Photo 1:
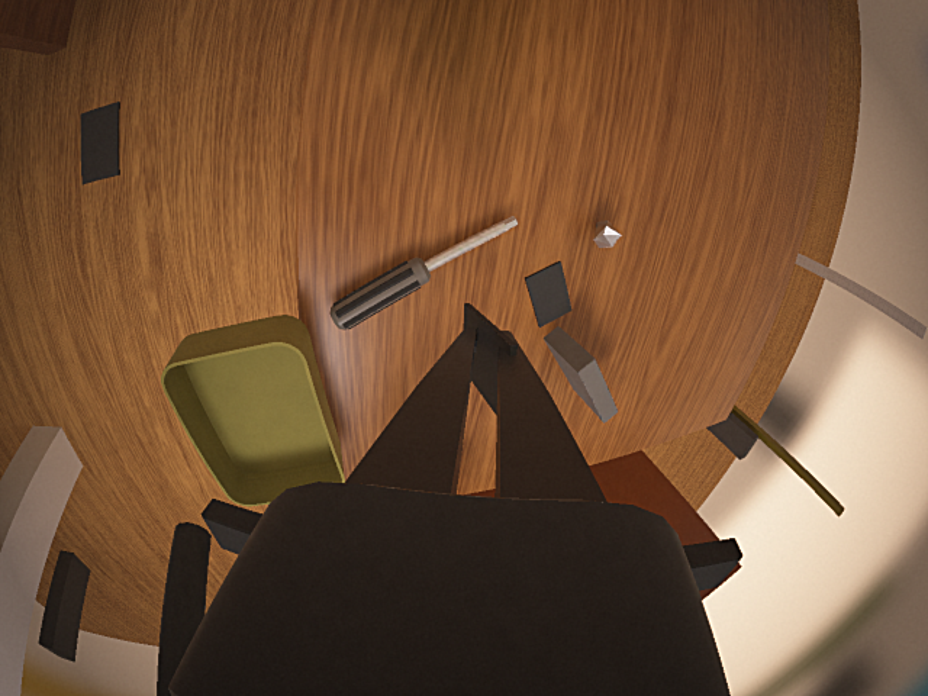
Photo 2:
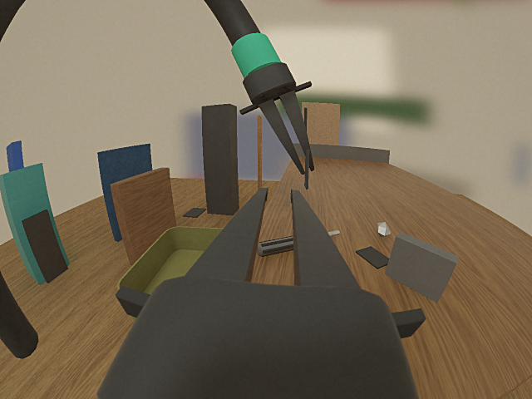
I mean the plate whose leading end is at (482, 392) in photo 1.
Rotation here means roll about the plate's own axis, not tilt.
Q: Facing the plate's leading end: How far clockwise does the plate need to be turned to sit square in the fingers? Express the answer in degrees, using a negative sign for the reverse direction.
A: -24

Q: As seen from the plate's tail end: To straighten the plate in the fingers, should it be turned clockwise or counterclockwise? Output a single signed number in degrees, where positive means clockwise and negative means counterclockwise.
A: 24
